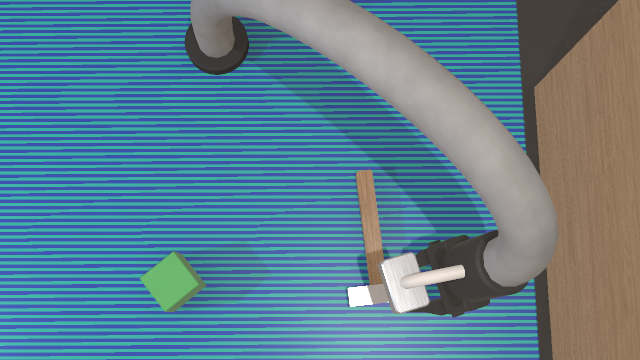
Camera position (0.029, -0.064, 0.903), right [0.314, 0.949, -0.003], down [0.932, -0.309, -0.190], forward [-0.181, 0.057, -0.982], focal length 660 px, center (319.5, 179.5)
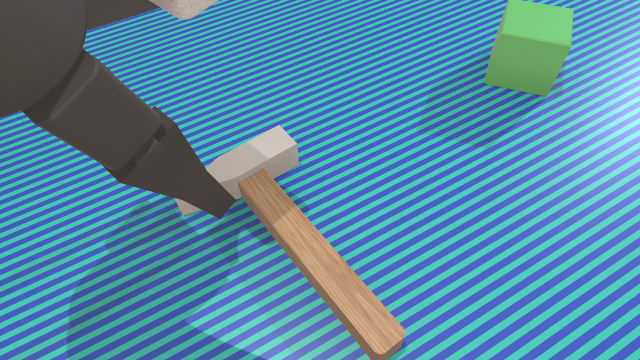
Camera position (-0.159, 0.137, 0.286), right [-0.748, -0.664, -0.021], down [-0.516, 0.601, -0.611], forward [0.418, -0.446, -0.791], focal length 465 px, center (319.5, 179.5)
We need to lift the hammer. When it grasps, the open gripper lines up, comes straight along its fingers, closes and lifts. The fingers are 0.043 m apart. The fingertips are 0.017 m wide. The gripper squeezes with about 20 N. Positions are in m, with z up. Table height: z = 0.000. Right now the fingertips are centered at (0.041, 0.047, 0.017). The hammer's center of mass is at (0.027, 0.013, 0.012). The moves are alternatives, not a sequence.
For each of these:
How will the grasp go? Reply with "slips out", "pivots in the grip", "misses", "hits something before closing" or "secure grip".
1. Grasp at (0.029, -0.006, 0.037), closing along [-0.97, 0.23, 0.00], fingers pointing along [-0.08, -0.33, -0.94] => misses
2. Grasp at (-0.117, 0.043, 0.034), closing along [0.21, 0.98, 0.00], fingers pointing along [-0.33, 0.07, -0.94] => misses
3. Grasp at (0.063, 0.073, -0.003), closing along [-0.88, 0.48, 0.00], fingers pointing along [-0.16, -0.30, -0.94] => hits something before closing
